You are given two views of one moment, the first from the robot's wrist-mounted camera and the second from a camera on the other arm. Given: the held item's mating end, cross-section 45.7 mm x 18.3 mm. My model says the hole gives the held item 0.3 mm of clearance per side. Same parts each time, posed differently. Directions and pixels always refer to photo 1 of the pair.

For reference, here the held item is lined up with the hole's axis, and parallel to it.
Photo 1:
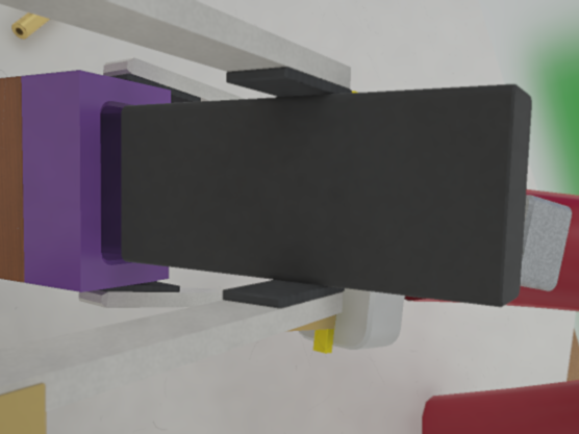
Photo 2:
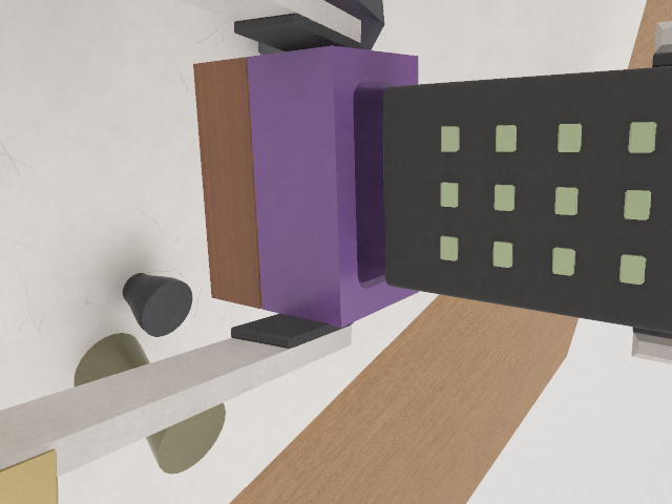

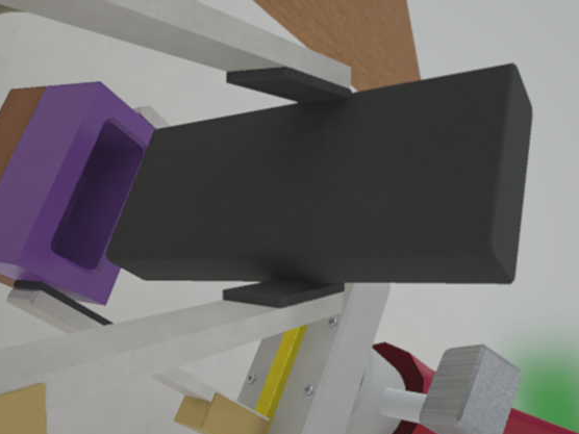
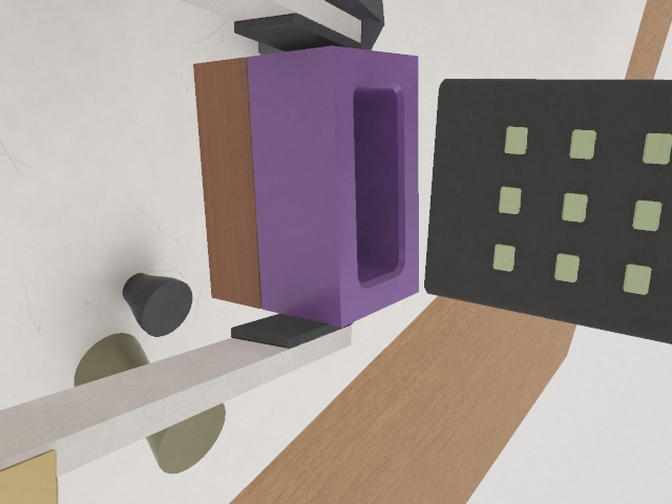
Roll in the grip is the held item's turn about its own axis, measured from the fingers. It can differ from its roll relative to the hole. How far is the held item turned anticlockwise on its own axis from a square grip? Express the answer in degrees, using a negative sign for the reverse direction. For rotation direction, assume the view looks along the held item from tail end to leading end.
-29.4
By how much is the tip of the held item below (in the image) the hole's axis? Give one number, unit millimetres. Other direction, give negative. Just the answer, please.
1.6
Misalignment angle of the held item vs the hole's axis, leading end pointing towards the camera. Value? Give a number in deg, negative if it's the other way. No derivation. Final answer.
-3.0
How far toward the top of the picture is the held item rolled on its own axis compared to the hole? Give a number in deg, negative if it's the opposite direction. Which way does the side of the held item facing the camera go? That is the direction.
1.8
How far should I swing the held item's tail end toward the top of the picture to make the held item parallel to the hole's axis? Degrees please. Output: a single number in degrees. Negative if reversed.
-5.7
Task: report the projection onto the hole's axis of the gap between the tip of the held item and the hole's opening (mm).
19.2 mm

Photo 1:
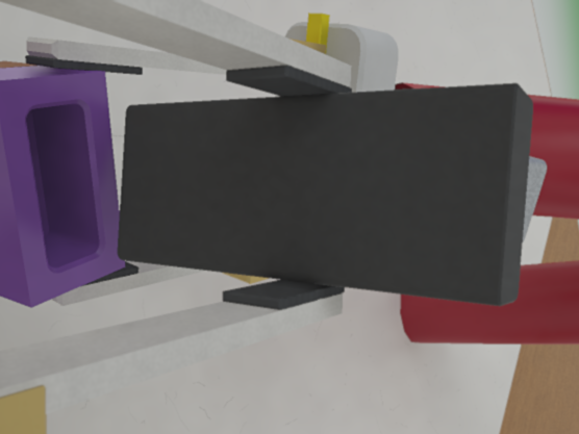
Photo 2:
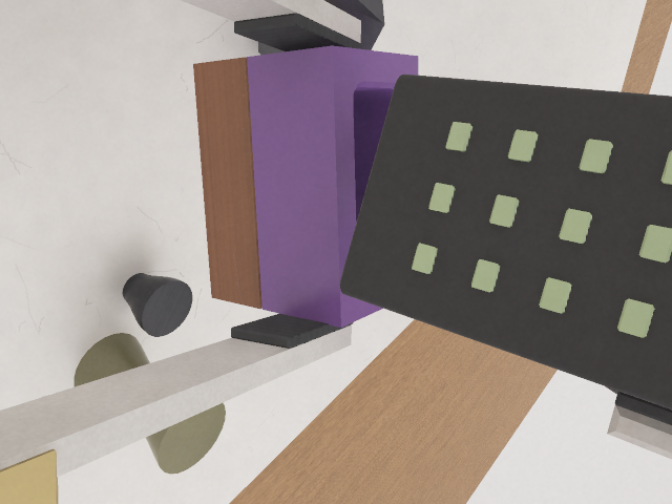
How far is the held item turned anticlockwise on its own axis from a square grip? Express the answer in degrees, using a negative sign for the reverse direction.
-4.3
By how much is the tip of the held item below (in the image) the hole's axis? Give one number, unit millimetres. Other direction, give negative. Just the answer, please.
-5.5
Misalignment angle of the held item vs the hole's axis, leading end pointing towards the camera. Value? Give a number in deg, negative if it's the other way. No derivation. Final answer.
-3.3
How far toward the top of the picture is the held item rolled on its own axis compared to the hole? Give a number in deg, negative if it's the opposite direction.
18.5
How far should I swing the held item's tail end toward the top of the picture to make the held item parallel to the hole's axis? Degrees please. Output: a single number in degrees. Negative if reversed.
-7.2
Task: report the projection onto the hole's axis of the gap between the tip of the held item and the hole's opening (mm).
12.9 mm

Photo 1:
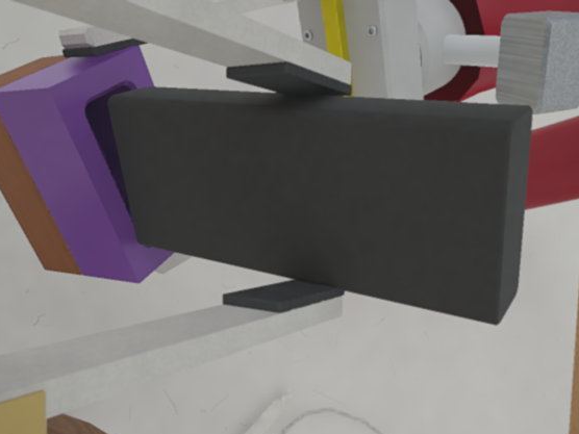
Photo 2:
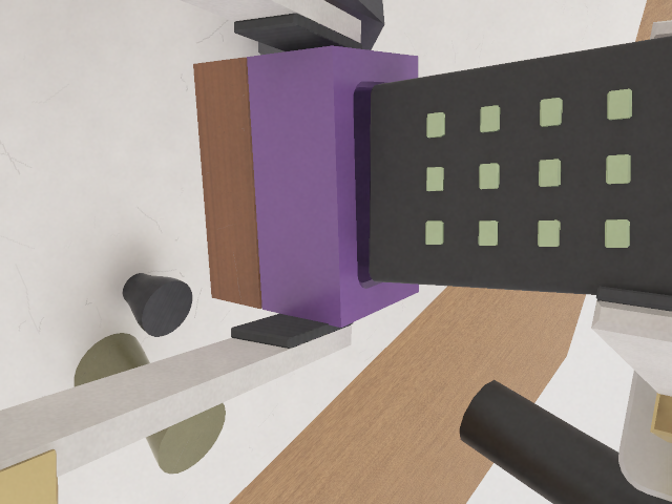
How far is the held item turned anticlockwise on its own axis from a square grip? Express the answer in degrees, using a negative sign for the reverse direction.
19.7
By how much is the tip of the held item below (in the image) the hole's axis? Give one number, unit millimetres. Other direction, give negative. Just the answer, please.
0.0
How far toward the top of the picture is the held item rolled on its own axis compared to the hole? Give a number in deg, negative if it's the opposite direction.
9.9
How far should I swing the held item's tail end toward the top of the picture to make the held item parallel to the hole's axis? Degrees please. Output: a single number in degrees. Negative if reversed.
5.2
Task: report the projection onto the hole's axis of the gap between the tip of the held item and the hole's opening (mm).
2.2 mm

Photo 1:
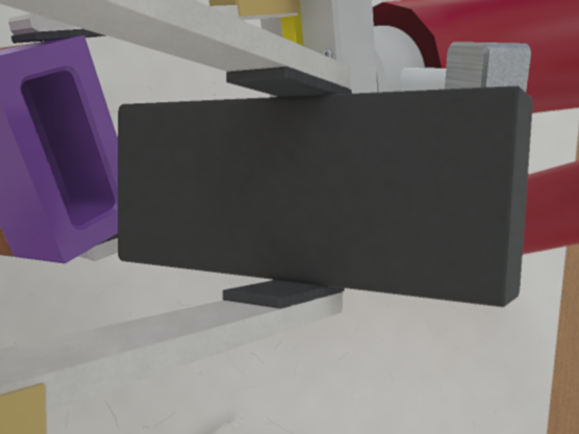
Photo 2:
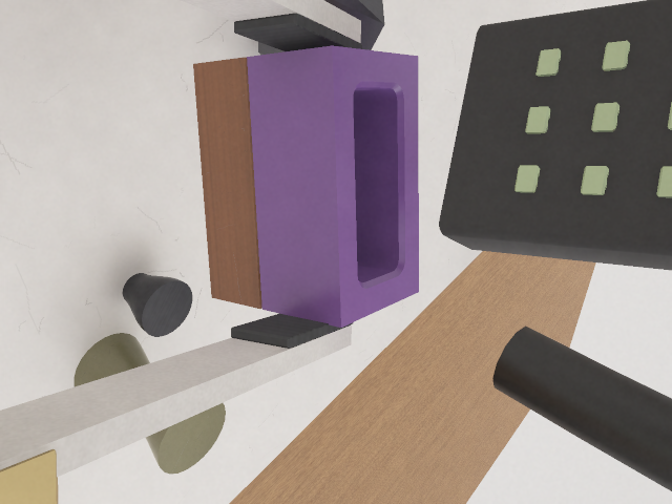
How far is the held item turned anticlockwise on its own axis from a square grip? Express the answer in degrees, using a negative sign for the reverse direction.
0.0
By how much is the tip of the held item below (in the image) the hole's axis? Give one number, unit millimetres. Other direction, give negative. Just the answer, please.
10.2
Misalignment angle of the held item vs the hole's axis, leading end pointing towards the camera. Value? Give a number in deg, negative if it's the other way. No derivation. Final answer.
1.6
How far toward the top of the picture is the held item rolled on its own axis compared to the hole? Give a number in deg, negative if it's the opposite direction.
23.2
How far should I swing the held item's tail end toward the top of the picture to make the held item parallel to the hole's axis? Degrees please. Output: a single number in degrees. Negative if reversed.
0.3
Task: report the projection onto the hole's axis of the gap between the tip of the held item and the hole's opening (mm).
24.4 mm

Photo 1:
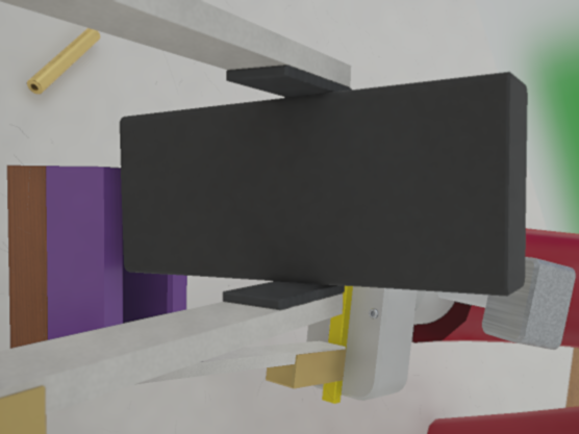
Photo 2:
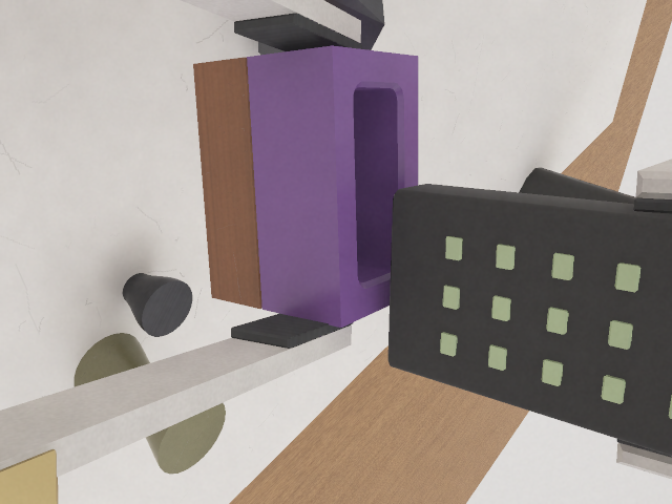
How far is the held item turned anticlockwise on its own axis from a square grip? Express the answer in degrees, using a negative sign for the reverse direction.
0.0
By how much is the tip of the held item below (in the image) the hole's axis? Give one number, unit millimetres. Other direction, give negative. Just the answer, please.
-22.5
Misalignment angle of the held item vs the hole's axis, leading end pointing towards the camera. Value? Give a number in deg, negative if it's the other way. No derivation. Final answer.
-0.4
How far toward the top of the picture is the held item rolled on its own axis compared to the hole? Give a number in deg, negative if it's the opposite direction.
0.0
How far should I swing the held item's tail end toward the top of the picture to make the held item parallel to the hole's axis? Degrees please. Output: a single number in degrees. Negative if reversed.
-2.8
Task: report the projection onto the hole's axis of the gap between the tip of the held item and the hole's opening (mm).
3.9 mm
